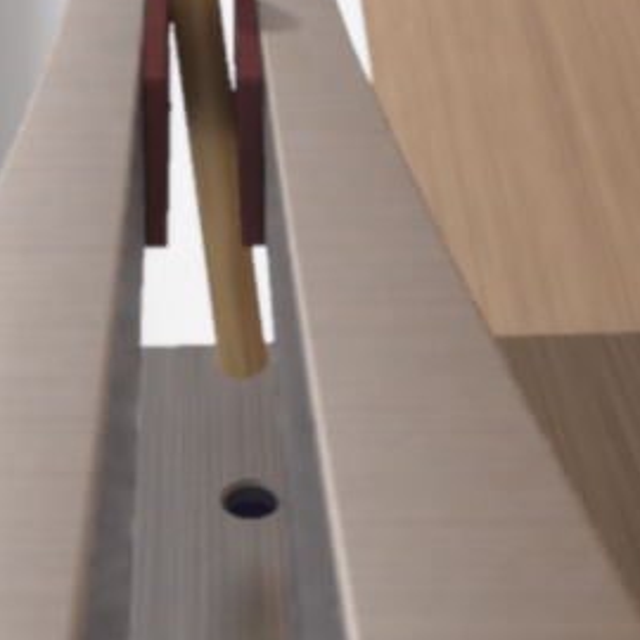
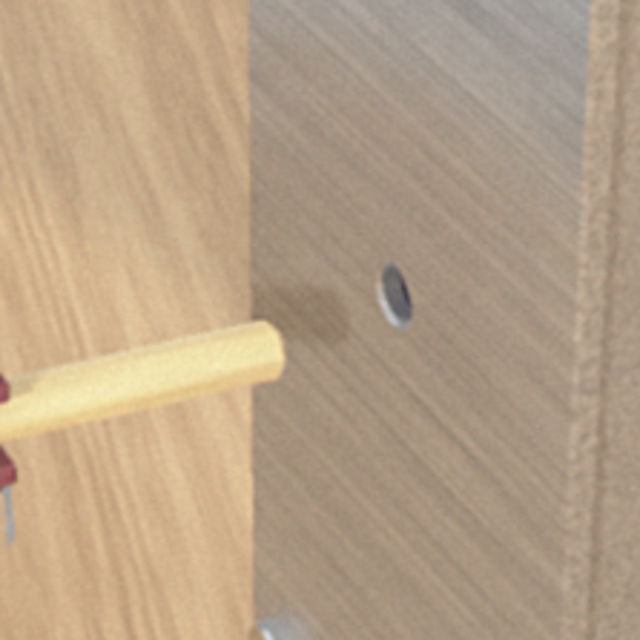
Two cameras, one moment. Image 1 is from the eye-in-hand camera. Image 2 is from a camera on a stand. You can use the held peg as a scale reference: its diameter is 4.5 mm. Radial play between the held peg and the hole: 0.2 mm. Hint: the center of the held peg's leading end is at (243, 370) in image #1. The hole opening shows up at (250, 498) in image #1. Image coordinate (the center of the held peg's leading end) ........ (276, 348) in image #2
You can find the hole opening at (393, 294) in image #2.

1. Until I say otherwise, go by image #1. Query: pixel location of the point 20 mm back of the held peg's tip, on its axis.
(216, 164)

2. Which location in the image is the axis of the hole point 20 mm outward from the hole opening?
(242, 296)

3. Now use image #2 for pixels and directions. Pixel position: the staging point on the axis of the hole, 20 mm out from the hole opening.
(157, 364)

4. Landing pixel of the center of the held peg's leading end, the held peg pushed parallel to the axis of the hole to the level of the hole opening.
(408, 308)

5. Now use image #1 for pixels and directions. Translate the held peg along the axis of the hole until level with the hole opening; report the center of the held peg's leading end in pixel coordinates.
(248, 481)

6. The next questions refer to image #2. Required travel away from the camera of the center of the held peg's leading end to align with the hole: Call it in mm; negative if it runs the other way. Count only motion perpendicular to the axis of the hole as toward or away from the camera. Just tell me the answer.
+2.0

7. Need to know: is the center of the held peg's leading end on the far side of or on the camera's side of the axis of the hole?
Camera's side

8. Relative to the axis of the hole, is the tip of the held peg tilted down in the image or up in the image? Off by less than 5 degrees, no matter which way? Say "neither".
neither

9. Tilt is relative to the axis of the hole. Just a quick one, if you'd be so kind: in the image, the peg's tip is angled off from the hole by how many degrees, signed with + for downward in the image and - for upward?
+4°
